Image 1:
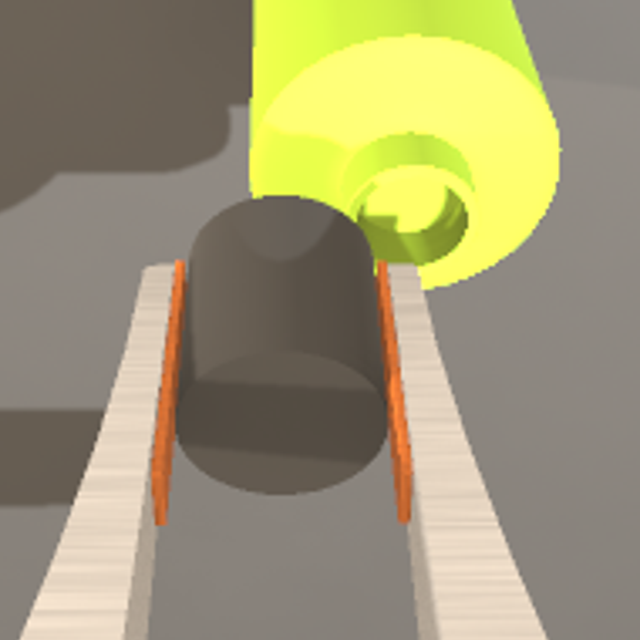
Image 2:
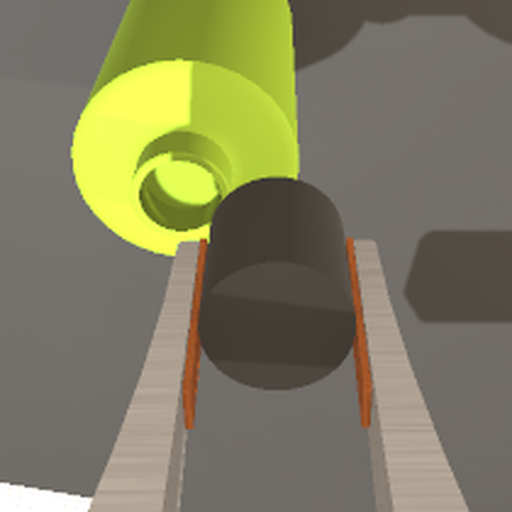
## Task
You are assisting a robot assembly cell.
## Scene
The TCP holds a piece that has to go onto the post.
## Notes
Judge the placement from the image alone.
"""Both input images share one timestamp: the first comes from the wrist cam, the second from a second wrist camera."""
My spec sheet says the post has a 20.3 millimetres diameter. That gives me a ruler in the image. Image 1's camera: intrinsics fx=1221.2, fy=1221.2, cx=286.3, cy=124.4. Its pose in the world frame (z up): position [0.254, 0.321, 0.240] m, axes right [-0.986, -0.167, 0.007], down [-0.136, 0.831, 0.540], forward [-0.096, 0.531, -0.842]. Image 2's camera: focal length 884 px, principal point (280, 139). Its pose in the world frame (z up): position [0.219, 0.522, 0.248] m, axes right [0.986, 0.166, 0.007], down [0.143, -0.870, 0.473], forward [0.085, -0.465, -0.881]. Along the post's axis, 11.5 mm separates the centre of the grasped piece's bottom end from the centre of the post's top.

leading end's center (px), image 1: (281, 265)
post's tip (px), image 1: (412, 223)
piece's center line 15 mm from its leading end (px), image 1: (281, 343)
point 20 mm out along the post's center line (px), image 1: (426, 314)
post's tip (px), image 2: (180, 197)
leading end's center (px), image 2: (276, 235)
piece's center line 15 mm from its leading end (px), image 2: (276, 280)
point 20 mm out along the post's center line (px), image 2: (170, 255)
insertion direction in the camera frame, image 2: [-0.01, -0.47, 0.88]
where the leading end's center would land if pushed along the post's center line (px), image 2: (276, 203)
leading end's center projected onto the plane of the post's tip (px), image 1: (280, 215)
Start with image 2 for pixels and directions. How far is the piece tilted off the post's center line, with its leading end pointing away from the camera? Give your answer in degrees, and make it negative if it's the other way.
3
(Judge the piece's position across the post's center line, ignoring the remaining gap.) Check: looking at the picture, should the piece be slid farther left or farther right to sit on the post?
Farther left
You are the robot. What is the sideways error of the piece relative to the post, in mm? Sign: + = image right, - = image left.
+19.5 mm
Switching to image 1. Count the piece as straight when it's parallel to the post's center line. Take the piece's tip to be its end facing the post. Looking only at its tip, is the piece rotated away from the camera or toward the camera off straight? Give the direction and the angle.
Toward the camera, 3°
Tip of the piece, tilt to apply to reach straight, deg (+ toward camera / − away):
-3°
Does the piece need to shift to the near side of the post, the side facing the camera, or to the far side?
far
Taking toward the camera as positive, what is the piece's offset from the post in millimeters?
3.3 mm
